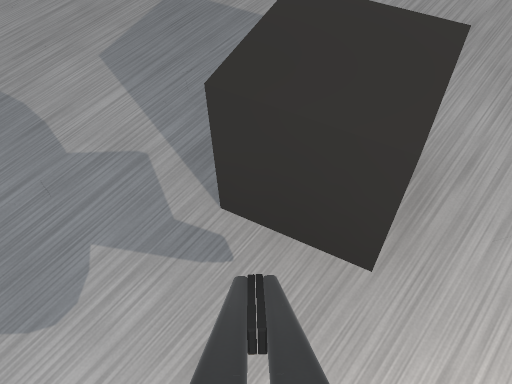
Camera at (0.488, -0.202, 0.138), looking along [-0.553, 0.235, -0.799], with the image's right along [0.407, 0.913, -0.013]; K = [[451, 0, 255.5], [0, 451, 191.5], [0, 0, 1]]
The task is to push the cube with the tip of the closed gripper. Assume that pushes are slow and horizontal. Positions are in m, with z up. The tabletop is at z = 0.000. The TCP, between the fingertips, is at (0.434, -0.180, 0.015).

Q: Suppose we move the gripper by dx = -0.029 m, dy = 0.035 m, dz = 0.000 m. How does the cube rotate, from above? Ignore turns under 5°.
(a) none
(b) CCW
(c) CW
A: a

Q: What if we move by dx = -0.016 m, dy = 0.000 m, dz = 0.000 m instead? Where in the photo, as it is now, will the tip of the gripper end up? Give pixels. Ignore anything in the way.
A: (234, 241)

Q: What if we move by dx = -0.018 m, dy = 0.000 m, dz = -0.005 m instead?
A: (233, 244)
